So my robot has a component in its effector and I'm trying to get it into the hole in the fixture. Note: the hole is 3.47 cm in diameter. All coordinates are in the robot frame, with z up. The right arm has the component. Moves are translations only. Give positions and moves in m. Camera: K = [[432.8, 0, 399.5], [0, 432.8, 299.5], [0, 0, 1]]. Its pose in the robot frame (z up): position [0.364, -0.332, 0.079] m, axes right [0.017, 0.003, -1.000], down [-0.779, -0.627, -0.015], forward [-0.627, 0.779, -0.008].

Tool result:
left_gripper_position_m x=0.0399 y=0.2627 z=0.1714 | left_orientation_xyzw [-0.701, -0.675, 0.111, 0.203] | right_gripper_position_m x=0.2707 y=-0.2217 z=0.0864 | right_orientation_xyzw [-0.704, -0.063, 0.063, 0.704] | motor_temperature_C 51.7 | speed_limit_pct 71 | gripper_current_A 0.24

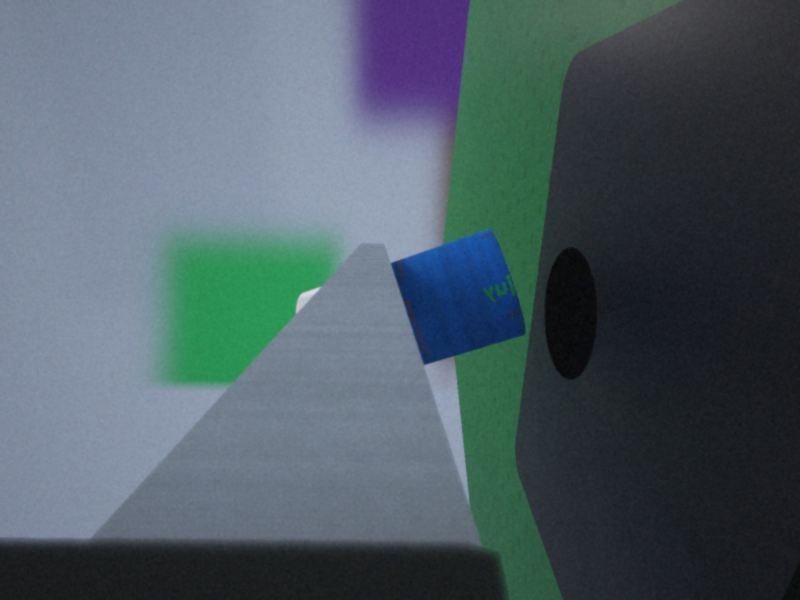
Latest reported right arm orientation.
[-0.704, -0.063, 0.063, 0.704]
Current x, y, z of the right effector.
x=0.2707 y=-0.2217 z=0.0864
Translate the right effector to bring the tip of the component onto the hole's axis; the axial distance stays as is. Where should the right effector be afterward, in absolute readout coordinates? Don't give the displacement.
x=0.2729 y=-0.2385 z=0.0864
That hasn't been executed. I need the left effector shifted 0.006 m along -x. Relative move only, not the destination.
x=-0.0060 y=0.0000 z=0.0000
